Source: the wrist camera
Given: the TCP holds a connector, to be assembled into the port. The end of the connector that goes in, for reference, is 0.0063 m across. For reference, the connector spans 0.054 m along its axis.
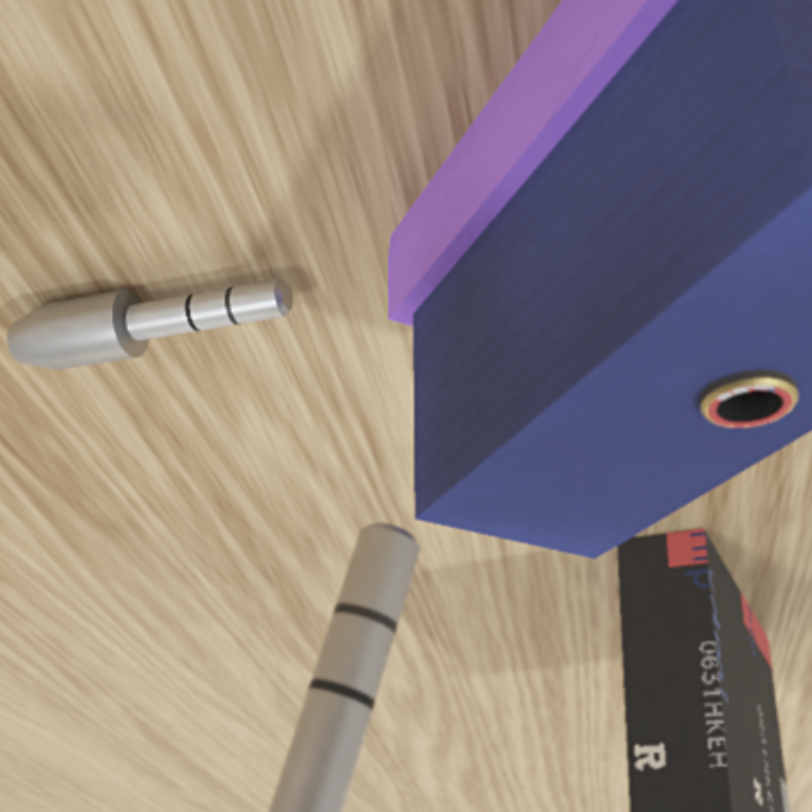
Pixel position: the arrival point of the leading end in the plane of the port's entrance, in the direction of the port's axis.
[392, 412]
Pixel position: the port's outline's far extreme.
[746, 422]
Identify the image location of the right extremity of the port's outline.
[784, 403]
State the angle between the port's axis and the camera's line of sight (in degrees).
60°
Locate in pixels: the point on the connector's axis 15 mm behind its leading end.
[347, 675]
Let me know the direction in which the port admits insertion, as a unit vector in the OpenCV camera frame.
[0.04, -0.86, 0.52]
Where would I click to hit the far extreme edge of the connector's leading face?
[396, 540]
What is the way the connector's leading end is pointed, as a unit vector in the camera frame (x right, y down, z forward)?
[0.31, -0.86, 0.41]
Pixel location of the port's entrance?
[749, 406]
